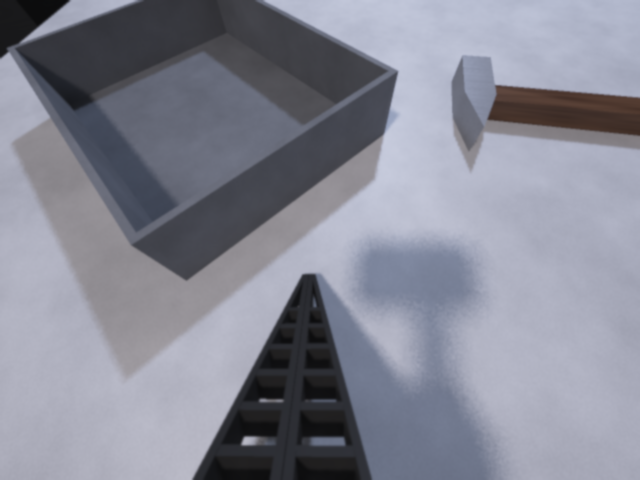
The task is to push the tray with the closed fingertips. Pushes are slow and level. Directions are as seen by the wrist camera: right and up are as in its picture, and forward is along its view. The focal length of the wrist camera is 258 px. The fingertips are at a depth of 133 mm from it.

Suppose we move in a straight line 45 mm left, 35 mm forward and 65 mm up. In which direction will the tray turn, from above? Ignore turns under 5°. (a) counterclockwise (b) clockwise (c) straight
c

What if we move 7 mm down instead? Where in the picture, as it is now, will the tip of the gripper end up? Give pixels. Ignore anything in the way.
[309, 293]

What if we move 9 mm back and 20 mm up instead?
[309, 240]

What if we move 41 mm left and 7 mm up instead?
[229, 266]
